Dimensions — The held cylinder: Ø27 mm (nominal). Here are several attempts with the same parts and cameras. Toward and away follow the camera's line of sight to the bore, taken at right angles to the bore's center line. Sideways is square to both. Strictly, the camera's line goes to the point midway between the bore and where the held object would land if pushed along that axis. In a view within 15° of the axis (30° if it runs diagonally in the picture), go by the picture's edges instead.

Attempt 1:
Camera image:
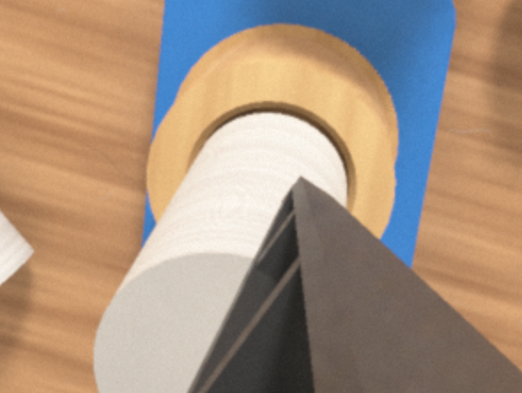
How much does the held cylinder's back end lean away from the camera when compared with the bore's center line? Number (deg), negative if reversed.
0

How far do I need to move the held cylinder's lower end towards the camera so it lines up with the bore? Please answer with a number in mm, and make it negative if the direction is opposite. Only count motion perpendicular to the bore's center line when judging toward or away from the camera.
0

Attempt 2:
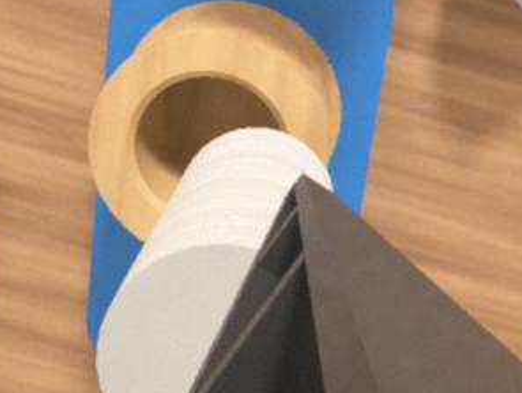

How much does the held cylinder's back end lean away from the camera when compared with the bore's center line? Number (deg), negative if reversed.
-4

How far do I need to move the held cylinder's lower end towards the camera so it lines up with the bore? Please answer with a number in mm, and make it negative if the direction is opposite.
2

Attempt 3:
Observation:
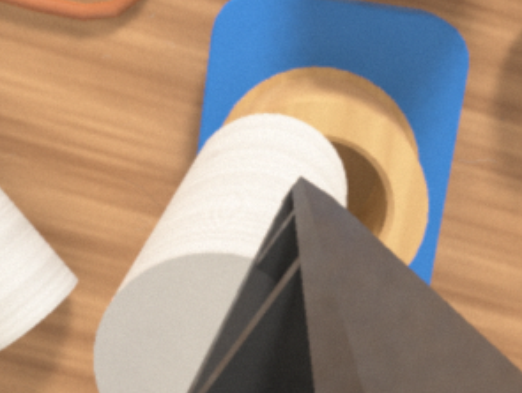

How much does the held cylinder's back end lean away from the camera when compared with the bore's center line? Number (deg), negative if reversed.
3

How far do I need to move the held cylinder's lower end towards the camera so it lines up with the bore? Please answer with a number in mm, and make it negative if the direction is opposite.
-10

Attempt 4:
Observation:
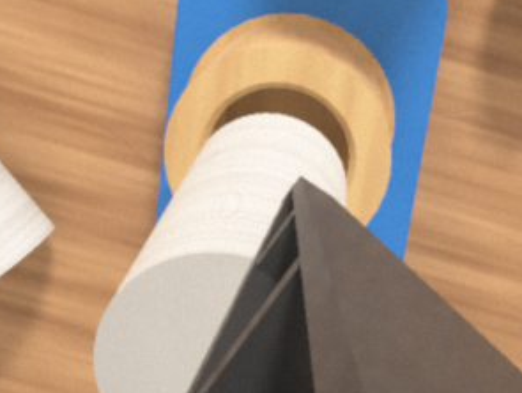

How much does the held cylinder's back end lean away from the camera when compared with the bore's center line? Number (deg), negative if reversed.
0

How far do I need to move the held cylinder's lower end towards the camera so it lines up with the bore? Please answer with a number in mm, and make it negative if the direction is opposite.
0

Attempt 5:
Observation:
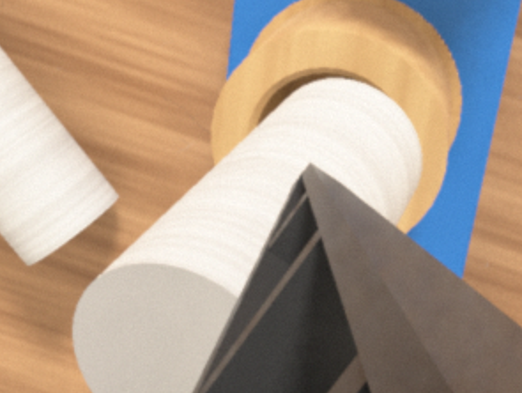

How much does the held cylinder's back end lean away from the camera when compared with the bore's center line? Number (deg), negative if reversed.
8

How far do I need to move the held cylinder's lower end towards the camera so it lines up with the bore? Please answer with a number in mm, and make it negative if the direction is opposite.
-5
